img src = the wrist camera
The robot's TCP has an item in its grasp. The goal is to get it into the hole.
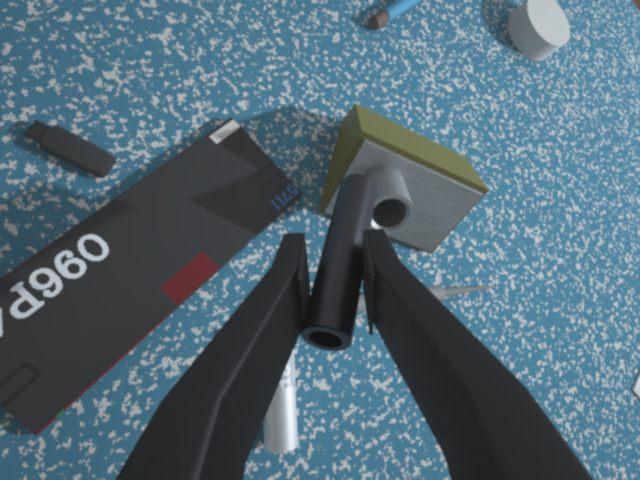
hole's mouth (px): [389, 215]
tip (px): [358, 188]
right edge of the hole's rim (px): [406, 211]
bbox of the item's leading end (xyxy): [339, 173, 376, 202]
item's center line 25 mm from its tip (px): [347, 237]
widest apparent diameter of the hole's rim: 35 px
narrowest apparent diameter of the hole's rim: 28 px
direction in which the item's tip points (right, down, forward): [0.20, -0.74, 0.64]
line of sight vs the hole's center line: 37°
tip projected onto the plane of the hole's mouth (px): [355, 174]
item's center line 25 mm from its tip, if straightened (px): [364, 230]

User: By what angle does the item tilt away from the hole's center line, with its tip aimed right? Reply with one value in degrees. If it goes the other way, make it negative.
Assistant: 14

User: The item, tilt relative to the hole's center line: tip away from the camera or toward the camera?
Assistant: toward

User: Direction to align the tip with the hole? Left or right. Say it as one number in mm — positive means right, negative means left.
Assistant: 9.9

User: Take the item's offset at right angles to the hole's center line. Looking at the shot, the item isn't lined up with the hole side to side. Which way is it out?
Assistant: Left

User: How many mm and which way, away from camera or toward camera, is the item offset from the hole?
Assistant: 23.3 mm toward the camera.
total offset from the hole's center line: 25.3 mm
